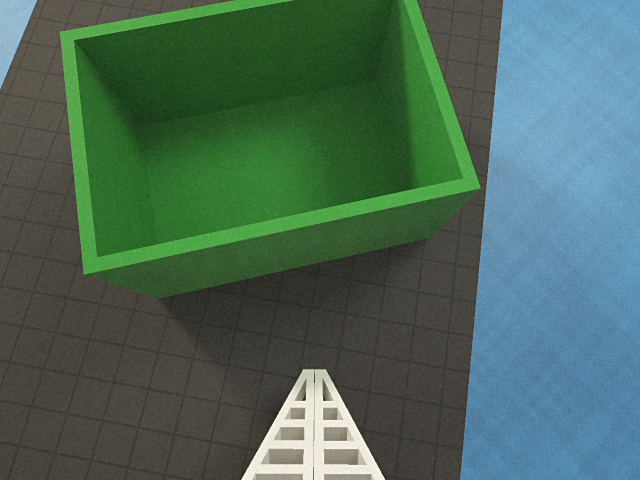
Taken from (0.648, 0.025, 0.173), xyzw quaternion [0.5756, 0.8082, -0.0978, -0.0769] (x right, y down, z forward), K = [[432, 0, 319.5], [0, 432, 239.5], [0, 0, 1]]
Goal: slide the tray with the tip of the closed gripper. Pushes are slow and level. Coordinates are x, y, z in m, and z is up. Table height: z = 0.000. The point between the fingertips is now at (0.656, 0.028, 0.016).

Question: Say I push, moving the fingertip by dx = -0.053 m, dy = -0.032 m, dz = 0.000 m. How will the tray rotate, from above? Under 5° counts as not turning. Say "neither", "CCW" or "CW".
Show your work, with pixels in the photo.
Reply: The push goes from (314, 374) to (282, 209).
In the photo, it goes mostly up.
The center of mass is at (272, 155). Projected to the push's height, it's at (273, 163).
The push's line passes through the center of mass.
Pushing up, through the center of mass, slides it with almost no turn.
Answer: neither

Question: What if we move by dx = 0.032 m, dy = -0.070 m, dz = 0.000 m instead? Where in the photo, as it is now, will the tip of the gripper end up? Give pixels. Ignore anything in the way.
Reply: (90, 397)

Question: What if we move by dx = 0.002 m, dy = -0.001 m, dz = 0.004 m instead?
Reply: (310, 379)

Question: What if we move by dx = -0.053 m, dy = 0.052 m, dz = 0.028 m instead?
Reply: (529, 266)

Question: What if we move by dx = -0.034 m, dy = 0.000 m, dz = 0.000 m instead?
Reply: (344, 284)
